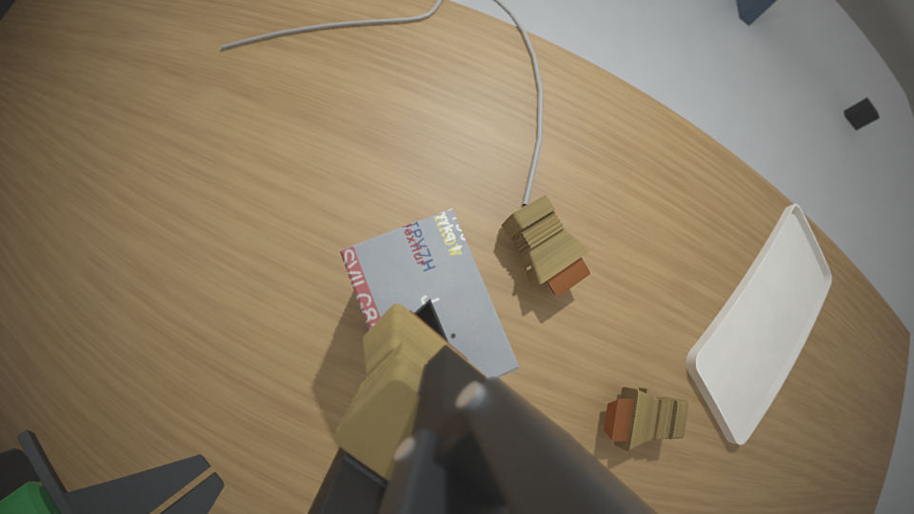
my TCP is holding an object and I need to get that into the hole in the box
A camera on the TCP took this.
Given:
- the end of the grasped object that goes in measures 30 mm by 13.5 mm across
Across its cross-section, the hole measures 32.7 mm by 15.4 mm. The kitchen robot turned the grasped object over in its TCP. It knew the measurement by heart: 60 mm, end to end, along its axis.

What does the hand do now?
Tilt the object's tail end 10° to the right and 23° toward the top of the picture, pivoting on its tip. Roll it 26° clockwise, as seen from its tail end. Then slide it straight in.
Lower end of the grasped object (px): (428, 345)
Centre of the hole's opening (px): (427, 346)
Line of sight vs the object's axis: 26°
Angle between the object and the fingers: 0°
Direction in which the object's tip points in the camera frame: [0.03, -0.21, 0.98]
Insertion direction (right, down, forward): [-0.15, 0.19, 0.97]
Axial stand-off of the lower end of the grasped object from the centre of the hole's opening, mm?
Hard to tell when looking along the axis: about 1 to 18 mm. A side view would settle it.
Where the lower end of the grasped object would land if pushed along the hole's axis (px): (427, 344)
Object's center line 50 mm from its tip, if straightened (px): (443, 351)
